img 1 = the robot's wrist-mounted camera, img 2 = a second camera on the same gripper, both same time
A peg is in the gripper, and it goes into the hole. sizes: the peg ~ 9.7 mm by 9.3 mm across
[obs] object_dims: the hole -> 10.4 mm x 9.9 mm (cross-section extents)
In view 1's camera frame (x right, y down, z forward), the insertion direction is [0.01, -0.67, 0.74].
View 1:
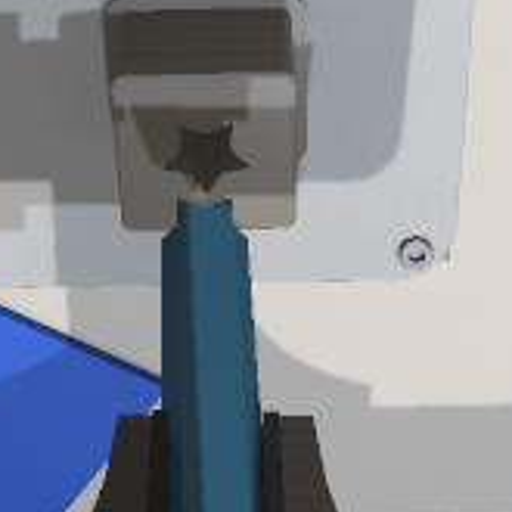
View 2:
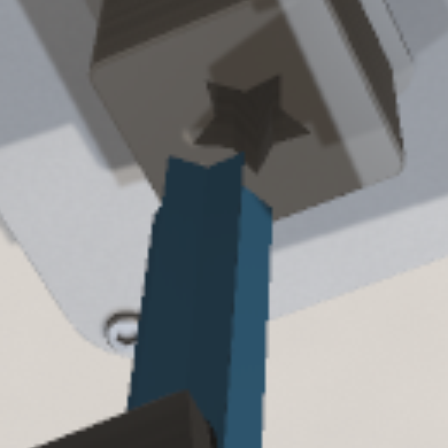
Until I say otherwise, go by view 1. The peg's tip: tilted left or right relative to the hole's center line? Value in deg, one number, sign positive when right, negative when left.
-2
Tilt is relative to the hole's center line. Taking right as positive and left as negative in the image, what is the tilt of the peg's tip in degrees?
-2°
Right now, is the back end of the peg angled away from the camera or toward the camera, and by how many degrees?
Away from the camera, 3 degrees
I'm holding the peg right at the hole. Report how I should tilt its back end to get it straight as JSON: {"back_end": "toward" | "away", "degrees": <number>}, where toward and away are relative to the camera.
{"back_end": "toward", "degrees": 3}
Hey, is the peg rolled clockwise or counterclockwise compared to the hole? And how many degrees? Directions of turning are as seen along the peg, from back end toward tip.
2° clockwise
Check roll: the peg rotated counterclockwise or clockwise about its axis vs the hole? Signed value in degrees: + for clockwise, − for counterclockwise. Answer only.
2
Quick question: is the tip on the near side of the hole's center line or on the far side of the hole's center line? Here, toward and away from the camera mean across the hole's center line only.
far side
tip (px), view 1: (204, 227)
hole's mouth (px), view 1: (205, 156)
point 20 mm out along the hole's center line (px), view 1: (202, 258)
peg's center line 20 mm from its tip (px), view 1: (209, 349)
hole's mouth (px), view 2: (249, 122)
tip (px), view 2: (211, 195)
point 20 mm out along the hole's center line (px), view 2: (248, 257)
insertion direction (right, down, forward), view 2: [0.04, -0.58, 0.81]
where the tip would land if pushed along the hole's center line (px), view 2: (213, 134)
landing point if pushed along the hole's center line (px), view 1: (205, 180)
